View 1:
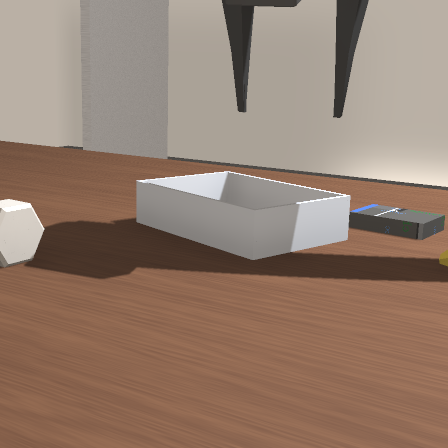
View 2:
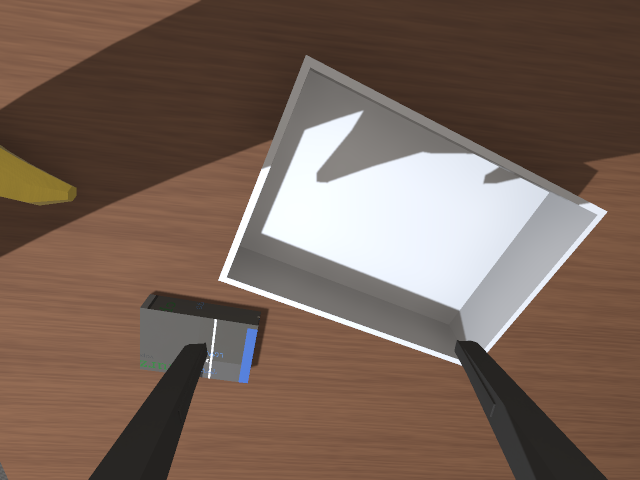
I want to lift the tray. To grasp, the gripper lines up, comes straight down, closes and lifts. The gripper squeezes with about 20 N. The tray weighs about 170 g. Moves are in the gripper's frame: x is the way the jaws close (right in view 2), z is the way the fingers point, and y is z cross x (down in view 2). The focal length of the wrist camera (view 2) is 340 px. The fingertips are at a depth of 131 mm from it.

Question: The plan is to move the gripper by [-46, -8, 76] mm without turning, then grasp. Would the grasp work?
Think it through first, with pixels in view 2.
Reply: Open fingertips: [159, 243] and [328, 243]
Their height above the table: 51 mm
Way in: clear.
Between the pads: nothing. They close 4 mm short of it.
Answer: No
